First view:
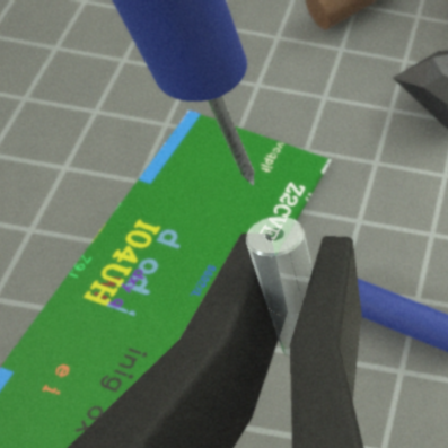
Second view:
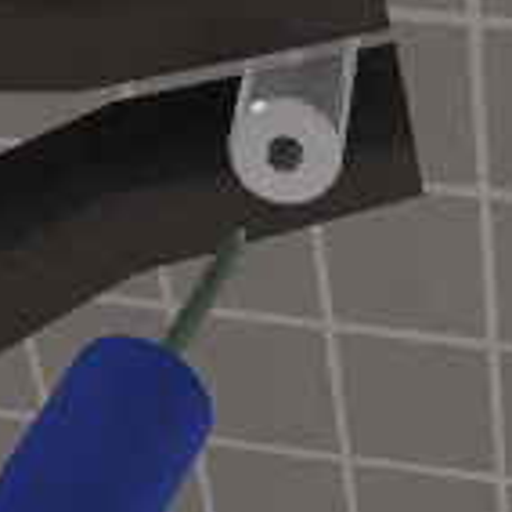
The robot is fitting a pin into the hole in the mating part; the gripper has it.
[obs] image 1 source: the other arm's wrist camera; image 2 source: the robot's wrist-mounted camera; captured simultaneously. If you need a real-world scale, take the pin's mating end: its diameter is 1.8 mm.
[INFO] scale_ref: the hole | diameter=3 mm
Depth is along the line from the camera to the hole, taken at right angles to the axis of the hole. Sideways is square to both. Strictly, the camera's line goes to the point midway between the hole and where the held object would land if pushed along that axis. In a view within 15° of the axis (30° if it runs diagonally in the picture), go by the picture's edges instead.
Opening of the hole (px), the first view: (274, 234)
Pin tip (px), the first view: (252, 184)
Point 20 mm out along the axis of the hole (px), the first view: (244, 127)
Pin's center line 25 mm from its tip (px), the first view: (191, 45)
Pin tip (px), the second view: (243, 230)
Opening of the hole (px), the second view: (284, 154)
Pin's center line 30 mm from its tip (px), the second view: (97, 472)
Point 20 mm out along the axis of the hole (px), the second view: (260, 286)
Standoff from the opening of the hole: 11.8 mm
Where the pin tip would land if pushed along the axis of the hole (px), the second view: (258, 155)
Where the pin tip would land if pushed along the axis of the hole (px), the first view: (270, 243)

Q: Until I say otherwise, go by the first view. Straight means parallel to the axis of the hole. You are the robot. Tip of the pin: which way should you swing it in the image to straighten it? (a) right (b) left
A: b

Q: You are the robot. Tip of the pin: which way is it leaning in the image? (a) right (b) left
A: a

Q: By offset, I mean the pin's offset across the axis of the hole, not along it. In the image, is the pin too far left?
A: Yes

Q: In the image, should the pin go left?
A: No

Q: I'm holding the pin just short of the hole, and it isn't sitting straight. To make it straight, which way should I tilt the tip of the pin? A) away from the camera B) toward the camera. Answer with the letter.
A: B

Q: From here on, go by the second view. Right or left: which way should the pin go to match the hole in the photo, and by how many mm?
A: Right, 2.0 mm

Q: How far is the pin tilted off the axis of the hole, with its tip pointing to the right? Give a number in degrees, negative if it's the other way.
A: 12

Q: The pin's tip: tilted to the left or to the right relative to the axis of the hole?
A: Right
